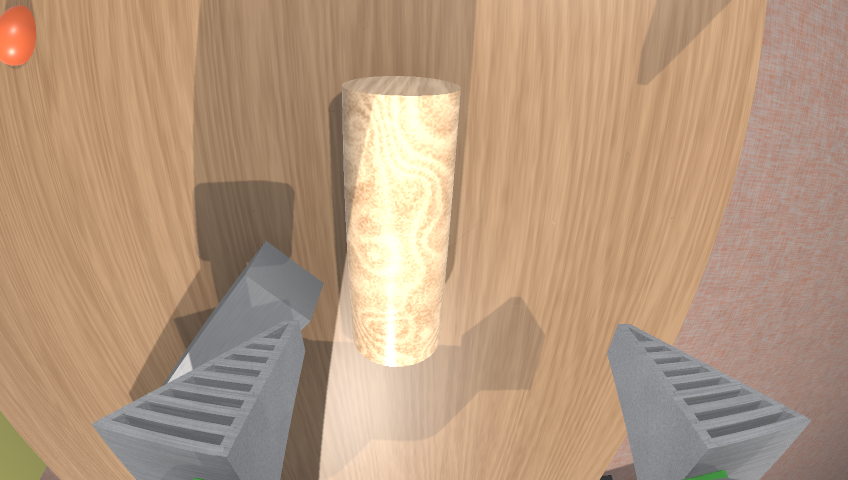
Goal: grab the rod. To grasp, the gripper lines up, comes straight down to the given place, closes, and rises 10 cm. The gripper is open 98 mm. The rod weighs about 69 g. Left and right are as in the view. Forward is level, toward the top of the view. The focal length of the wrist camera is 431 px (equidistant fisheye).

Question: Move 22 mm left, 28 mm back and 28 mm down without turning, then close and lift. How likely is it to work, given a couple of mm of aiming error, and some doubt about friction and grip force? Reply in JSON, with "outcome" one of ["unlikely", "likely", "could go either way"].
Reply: {"outcome": "unlikely"}

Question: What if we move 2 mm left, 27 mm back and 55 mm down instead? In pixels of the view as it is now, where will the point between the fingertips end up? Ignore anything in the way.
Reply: [447, 300]

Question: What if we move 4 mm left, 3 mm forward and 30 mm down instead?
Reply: [444, 275]

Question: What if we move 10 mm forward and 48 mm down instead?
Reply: [455, 234]
